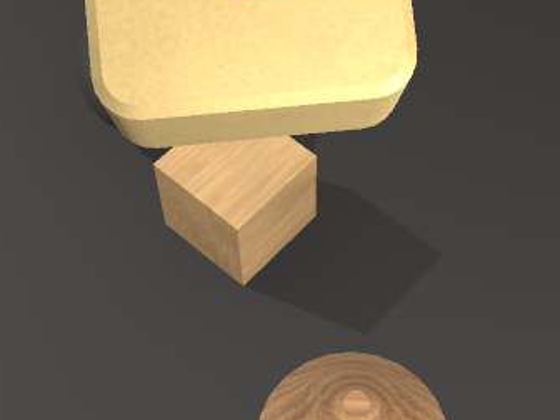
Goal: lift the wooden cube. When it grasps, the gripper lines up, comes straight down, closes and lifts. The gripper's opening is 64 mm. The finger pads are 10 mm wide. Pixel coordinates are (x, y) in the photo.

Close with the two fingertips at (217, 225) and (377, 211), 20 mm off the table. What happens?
A finger hits the wooden cube on the way in.
